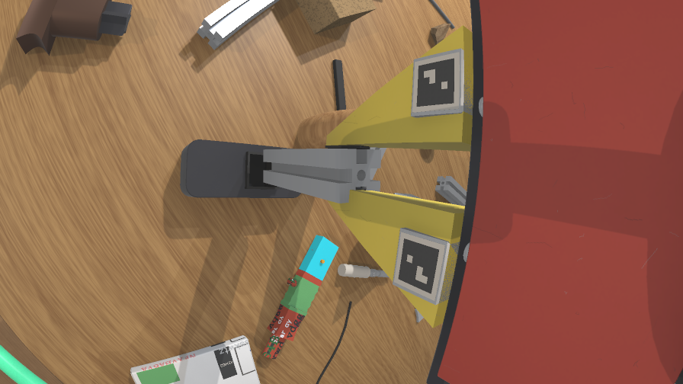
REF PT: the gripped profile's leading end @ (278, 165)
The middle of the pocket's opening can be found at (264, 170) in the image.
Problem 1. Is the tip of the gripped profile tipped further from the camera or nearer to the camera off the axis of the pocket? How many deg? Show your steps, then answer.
Tip at (278, 165)
50 mm back along its center line: (319, 170)
If it were straight, that would be at (328, 158)
The difference has a component of 9.5 px nearer to the camera
At about 1.66 px/mm, that's 9.5 / 1.66 = 5.7 mm
Its rear end leans asin(5.7 / 50) = 7° that way, so its tip points further from the camera
Answer: 7° further

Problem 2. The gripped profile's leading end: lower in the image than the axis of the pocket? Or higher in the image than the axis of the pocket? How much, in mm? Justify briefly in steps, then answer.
Tip at (278, 165), pocket at (264, 170)
Gap along the axis ≈ 11.3 mm
Pushed straight in, it lands at (270, 166)
Its miss has a component of 3.2 px toward the top of the picture
Scale that way ≈ 1.54 px/mm
Offset = 3.2 / 1.54 = 2.1 mm
Answer: 2.1 mm higher

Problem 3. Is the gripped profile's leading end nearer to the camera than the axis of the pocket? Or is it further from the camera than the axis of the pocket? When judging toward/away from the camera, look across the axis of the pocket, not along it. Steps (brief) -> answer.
Tip at (278, 165), pocket at (264, 170)
Gap along the axis ≈ 11.3 mm
Pushed straight in, it lands at (270, 166)
Its miss has a component of 6.7 px further from the camera
Scale that way ≈ 1.37 px/mm
Offset = 6.7 / 1.37 = 4.9 mm
Answer: further

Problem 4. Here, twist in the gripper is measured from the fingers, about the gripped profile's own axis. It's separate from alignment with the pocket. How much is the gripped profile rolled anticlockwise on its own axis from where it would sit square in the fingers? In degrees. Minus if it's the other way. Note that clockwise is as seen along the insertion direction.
+5

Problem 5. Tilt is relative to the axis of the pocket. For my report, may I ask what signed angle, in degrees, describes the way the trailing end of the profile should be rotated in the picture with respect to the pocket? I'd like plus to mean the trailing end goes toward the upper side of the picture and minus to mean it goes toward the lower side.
+6°

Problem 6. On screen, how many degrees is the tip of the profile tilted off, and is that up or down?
6°, up

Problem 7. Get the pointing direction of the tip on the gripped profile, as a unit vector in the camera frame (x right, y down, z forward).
[-0.57, -0.12, 0.81]
